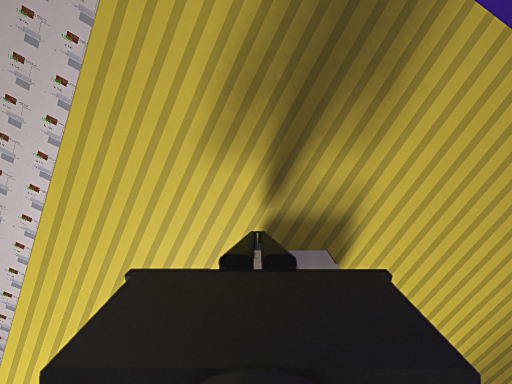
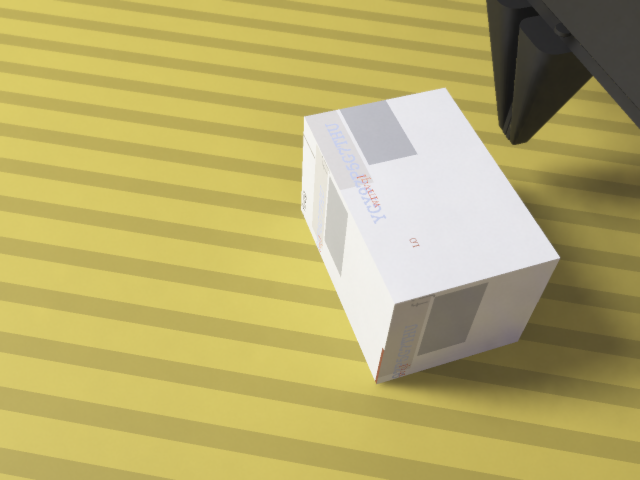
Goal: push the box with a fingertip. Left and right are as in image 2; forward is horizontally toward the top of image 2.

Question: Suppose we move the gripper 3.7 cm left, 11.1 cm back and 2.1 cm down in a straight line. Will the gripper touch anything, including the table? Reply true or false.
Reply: true
